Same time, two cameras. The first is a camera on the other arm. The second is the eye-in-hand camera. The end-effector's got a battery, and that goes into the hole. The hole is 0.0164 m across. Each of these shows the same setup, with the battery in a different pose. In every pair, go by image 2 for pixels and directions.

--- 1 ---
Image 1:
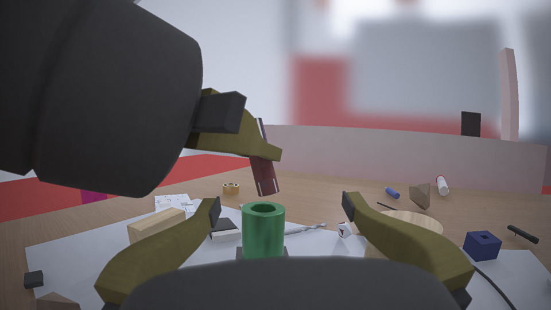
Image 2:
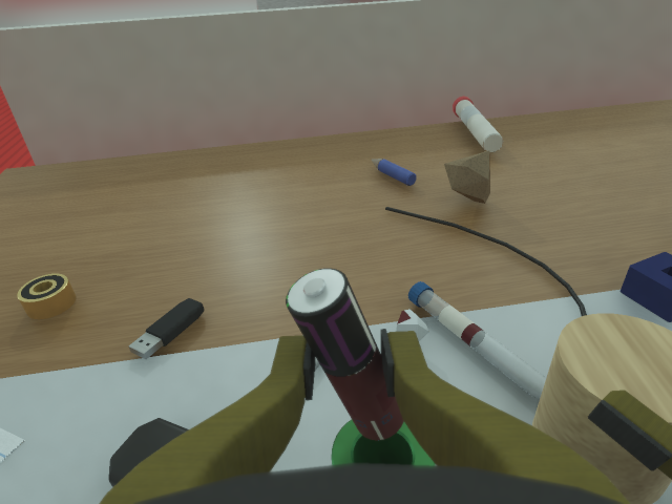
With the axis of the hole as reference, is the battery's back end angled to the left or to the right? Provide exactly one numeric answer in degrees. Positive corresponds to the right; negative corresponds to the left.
-16
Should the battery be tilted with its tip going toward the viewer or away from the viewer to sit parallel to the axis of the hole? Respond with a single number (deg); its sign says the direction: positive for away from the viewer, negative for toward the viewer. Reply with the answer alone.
-5
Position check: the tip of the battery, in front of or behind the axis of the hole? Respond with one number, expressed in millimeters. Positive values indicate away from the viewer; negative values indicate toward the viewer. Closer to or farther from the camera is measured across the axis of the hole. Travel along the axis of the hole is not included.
5.9

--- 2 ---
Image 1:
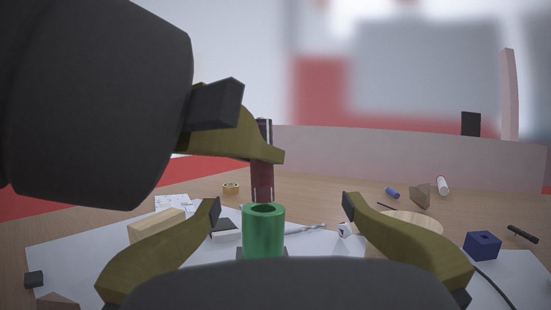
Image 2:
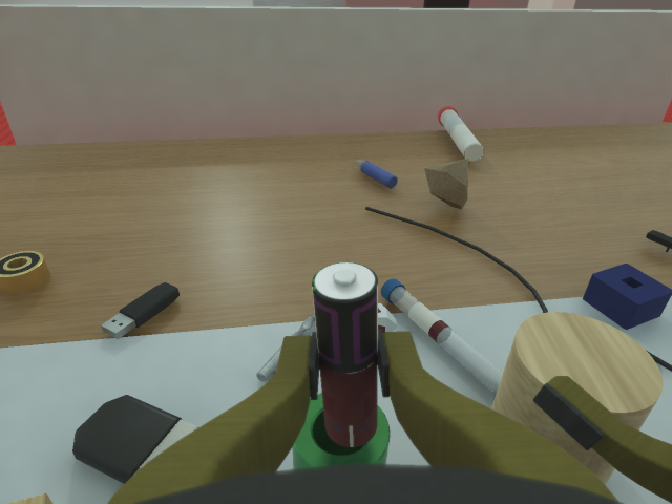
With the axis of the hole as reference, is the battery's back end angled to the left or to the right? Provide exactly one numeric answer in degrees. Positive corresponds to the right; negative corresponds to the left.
-4
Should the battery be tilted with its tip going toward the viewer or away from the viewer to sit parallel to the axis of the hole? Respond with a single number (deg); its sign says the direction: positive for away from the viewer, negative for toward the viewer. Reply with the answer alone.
-1
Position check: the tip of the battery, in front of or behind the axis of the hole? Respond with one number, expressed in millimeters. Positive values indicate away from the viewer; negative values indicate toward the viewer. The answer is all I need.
-3.2
